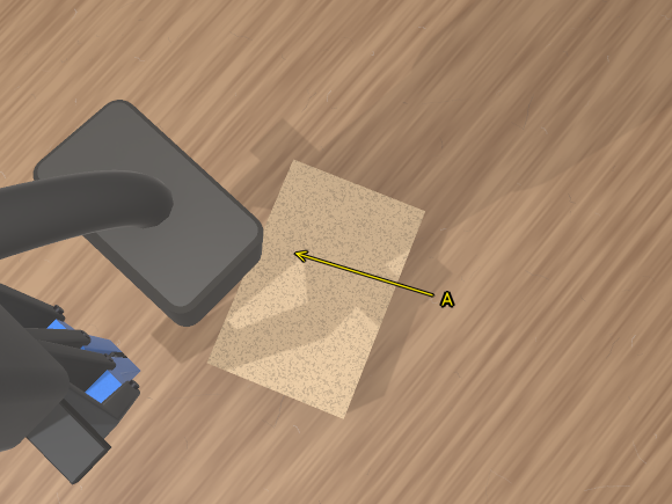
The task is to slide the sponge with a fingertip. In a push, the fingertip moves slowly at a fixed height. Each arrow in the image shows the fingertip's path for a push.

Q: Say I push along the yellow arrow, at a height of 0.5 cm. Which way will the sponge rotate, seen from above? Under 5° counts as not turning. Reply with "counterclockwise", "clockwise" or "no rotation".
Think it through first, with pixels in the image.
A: The push goes from [432, 295] to [296, 253].
In the image, it goes mostly left.
The center of mass is at [318, 289].
The push's line passes above the center of mass.
Pushing left, above the center of mass, turns it counterclockwise.
Answer: counterclockwise
